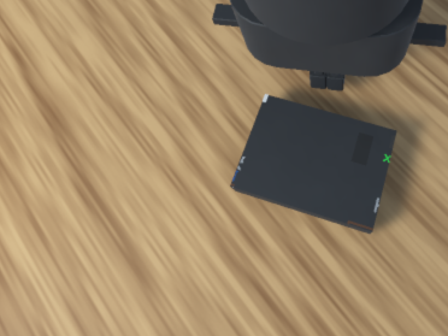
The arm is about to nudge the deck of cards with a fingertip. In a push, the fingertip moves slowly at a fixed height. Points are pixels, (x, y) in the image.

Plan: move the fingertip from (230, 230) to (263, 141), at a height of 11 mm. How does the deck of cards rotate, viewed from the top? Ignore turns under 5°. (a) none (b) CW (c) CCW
b
